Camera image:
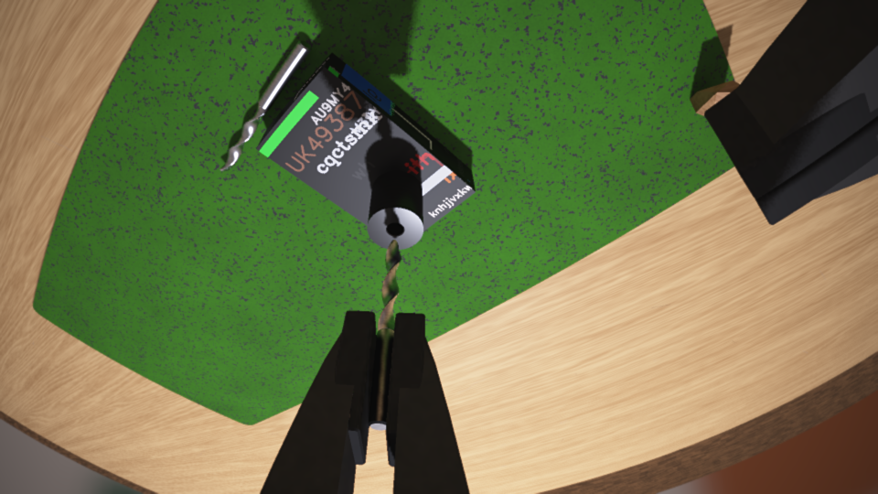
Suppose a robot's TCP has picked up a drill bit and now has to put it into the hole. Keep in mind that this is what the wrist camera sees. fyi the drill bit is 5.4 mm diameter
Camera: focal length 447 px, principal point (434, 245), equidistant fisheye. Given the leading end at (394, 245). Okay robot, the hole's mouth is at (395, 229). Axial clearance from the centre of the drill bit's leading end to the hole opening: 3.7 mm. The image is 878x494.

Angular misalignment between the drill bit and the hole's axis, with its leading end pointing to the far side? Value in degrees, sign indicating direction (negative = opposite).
-1
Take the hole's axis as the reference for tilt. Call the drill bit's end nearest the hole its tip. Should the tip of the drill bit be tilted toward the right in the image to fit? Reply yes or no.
no
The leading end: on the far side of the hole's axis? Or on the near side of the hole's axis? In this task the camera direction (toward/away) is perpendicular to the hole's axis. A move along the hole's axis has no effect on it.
far side
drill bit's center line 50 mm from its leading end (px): (382, 379)
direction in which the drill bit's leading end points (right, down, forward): [0.01, -0.70, 0.72]
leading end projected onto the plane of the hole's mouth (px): (395, 237)
